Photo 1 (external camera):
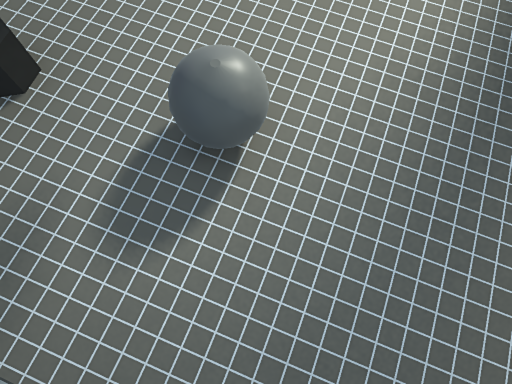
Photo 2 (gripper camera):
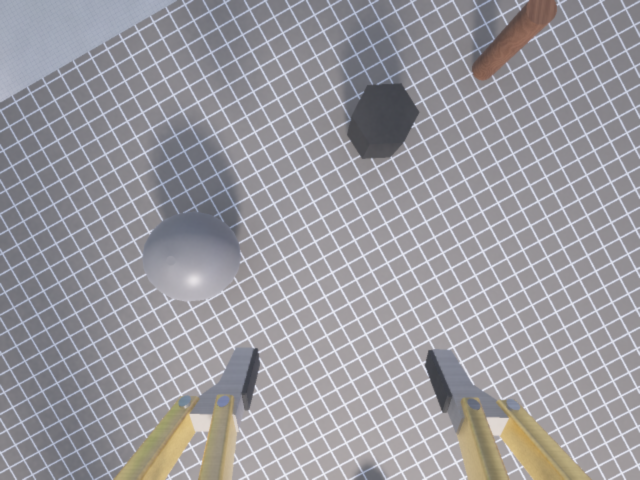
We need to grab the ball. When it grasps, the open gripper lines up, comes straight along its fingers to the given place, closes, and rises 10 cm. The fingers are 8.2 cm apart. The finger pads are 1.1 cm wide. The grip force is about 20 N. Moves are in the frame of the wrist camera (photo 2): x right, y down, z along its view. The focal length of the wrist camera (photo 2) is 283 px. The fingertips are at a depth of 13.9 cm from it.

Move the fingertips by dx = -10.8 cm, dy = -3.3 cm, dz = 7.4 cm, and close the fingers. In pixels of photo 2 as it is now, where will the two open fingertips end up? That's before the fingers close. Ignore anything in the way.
(137, 271) and (245, 272)

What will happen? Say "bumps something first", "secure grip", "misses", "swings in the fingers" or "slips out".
secure grip
